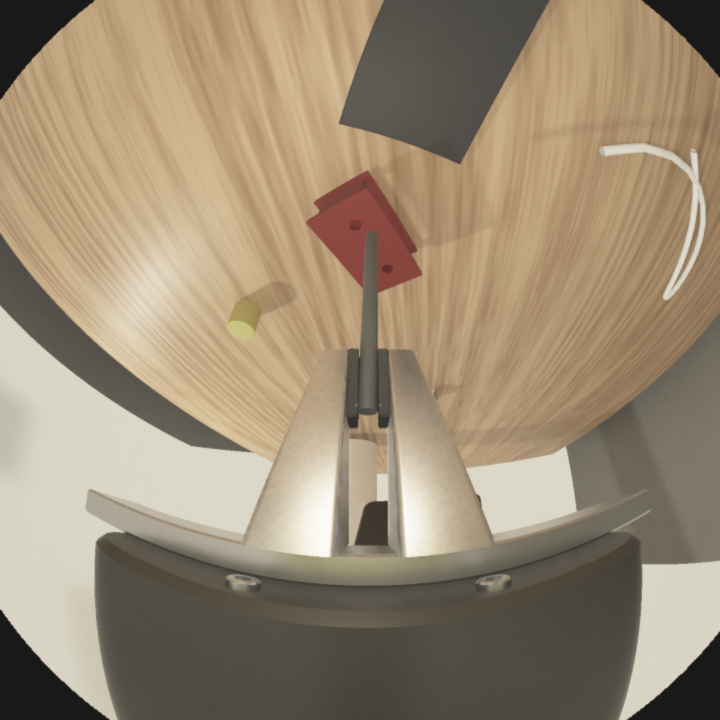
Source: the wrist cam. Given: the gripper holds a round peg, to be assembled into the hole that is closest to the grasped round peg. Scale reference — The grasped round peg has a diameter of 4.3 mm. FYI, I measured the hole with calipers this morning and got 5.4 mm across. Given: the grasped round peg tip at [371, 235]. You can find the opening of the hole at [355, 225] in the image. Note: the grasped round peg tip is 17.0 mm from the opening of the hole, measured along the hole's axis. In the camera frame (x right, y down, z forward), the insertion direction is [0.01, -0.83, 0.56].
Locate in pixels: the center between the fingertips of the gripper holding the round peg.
[368, 356]
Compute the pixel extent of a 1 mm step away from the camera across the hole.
2.0
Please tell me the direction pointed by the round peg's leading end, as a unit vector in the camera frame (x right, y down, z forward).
[0.02, -0.84, 0.55]
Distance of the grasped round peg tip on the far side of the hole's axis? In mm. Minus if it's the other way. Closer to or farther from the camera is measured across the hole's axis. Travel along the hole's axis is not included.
-5.5
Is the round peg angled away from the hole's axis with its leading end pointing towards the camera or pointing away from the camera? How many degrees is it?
Towards, 1 deg
